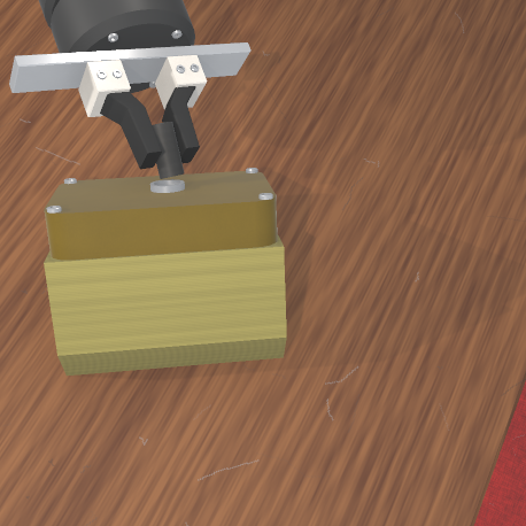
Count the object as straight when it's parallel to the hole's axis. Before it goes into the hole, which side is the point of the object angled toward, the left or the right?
It's angled toward the right.

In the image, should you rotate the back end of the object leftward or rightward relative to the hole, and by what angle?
Rightward, 9°

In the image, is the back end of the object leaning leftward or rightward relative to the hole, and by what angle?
Leftward, 9°

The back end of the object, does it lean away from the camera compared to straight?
Yes

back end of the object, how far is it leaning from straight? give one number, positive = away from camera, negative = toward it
+11°

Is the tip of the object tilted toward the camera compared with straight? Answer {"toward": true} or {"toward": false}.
{"toward": true}

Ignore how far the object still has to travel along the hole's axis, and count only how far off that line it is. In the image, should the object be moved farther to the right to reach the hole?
No

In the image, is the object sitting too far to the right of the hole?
Yes
